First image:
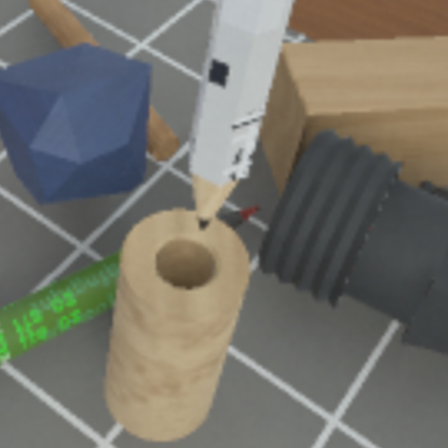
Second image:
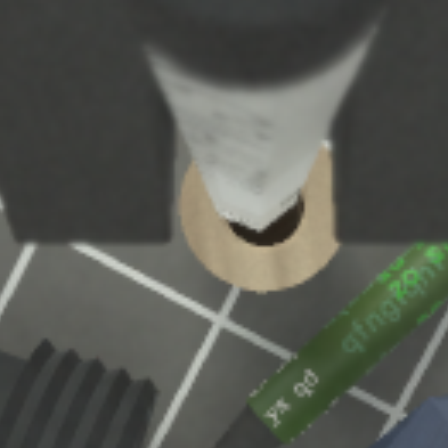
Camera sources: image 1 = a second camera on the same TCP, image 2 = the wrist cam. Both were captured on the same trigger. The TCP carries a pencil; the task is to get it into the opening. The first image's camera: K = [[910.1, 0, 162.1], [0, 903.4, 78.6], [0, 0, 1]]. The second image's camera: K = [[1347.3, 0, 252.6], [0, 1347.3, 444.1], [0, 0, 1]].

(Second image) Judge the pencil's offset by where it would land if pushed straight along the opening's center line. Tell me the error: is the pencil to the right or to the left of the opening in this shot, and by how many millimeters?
To the left, 2 millimeters

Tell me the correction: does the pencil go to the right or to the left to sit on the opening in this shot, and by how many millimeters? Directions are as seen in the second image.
To the right, 2 millimeters

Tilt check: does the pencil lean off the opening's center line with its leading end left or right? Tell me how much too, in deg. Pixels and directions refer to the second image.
0°

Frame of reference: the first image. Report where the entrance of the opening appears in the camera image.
(186, 260)

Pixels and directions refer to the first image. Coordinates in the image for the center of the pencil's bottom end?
(202, 228)

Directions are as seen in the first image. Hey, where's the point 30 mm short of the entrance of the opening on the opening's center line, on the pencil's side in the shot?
(209, 149)

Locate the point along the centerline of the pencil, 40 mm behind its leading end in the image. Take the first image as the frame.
(241, 56)

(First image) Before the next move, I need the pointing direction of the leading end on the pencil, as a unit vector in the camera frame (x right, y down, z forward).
[-0.11, 0.73, 0.68]

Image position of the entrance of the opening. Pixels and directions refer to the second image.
(264, 206)

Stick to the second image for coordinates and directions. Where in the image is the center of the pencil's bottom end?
(253, 197)

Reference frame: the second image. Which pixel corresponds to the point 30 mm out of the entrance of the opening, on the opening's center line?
(266, 189)

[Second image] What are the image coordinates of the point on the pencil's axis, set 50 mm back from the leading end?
(253, 159)

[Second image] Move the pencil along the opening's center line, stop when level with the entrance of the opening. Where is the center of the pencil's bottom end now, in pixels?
(253, 202)

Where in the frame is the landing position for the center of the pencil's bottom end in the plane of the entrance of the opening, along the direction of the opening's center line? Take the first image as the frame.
(194, 264)
